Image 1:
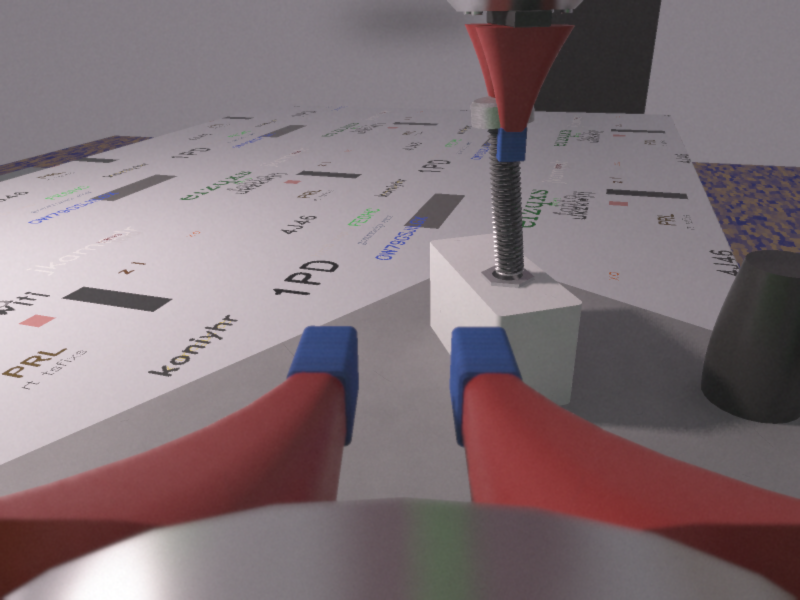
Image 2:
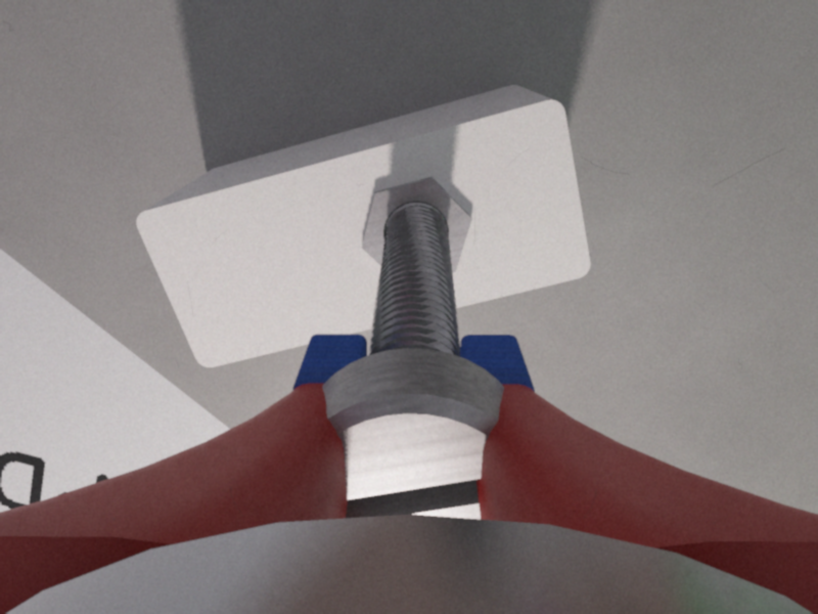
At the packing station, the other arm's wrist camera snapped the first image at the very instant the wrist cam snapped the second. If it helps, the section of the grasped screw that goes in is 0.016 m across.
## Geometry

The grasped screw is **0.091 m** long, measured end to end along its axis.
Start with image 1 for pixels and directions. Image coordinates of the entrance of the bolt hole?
(507, 274)

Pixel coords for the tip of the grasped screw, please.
(509, 270)

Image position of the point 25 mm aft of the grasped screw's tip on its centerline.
(507, 227)

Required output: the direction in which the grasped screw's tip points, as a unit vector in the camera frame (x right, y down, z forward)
[0.12, 0.90, 0.42]

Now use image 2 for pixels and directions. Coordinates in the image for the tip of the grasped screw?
(416, 231)

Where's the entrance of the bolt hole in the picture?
(416, 233)

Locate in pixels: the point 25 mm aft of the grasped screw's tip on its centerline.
(416, 273)

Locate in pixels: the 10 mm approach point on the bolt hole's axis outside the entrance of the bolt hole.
(416, 245)

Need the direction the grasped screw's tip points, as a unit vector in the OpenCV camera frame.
[0.02, -0.47, 0.88]

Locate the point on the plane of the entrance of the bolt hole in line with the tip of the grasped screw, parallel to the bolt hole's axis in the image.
(416, 228)

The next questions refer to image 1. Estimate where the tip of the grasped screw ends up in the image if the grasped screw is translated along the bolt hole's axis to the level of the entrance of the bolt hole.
(509, 274)

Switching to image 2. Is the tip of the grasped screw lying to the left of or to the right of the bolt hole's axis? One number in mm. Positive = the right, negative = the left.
0

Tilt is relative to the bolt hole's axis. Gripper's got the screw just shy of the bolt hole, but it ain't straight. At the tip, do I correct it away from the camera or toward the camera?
Away

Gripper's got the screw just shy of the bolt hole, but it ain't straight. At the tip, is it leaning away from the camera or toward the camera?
Toward

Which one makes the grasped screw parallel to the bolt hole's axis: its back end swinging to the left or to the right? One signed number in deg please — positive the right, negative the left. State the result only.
1

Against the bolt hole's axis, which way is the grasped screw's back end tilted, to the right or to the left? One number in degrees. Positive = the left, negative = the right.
1

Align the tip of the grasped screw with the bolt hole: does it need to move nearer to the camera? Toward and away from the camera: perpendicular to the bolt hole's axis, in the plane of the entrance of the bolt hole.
No

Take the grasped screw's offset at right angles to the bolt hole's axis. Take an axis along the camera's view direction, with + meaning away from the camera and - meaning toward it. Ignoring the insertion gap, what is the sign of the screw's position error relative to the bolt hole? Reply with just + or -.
-

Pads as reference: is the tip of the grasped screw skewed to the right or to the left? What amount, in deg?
0 deg
